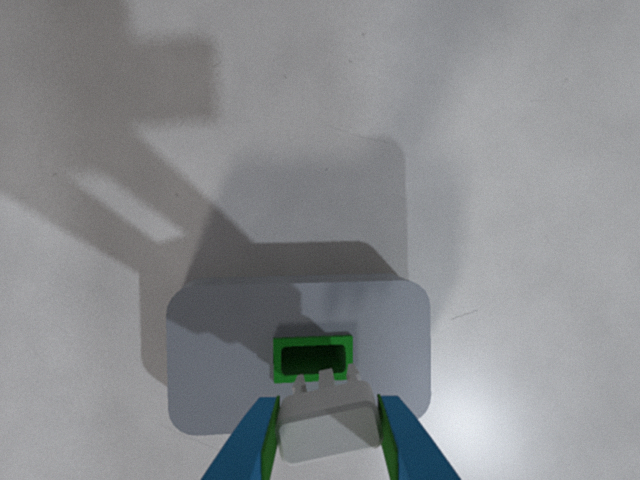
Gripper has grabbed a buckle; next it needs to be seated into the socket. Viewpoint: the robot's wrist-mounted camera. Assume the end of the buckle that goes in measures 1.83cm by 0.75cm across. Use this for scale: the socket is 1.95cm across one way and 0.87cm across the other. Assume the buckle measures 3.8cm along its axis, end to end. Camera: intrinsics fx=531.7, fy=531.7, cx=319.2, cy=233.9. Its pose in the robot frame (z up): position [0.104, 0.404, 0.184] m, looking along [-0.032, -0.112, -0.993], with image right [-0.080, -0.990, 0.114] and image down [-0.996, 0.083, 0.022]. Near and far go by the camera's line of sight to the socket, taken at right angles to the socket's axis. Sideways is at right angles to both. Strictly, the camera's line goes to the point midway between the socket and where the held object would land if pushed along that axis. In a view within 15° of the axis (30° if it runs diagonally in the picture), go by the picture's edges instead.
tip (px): (328, 382)
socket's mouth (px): (313, 359)
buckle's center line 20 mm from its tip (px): (328, 406)
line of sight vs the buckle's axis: 16°
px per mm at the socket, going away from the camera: 3.3
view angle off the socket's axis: 16°
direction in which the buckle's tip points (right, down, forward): [0.01, -0.01, 1.00]
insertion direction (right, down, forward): [-0.11, -0.02, 0.99]
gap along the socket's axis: 10.3 mm
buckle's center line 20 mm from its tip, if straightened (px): (339, 406)
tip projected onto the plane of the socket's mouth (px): (323, 372)

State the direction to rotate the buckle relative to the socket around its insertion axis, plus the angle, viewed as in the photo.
clockwise, 12°

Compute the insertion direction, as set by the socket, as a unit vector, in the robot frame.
[0.00, 0.00, -1.00]

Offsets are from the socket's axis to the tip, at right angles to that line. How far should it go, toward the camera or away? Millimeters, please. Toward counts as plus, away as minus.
+4.7 mm

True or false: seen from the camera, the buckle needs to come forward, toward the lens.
True

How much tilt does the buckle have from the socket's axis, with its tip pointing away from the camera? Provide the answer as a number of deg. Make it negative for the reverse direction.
3

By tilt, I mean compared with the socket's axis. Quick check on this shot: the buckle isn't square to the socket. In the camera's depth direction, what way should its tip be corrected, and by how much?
Toward the camera, 3°

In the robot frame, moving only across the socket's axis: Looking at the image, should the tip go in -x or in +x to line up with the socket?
+x

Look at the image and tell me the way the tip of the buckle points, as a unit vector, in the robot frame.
[-0.02, -0.13, -0.99]

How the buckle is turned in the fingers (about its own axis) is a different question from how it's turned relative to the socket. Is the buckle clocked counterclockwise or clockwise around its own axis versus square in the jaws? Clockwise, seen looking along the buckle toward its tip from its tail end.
counterclockwise

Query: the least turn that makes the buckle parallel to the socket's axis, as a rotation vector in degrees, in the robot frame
[7, -1, 0]
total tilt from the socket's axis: 7°
